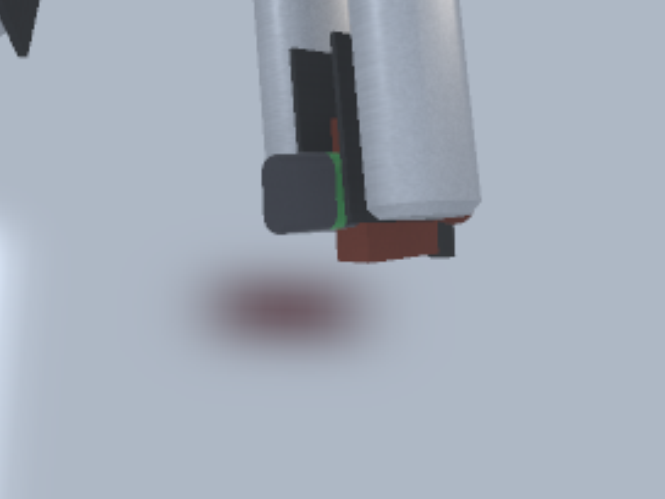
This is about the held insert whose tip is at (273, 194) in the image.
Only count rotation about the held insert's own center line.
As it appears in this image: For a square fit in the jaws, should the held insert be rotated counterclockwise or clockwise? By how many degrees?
counterclockwise, 7°
